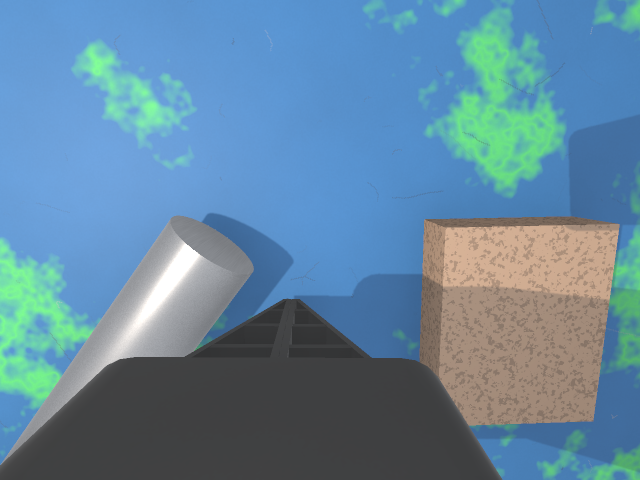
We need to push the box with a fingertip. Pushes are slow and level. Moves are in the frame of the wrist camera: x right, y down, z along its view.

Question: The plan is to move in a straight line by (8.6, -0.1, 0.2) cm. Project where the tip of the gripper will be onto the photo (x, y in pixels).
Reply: (484, 314)

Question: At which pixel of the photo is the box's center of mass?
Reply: (506, 317)

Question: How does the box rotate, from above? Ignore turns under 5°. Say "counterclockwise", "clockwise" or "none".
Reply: none

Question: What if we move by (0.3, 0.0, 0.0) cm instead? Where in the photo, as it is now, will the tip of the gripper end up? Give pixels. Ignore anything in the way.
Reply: (298, 317)

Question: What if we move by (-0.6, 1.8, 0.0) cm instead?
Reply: (278, 359)

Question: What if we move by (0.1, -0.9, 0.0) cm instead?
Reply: (294, 297)
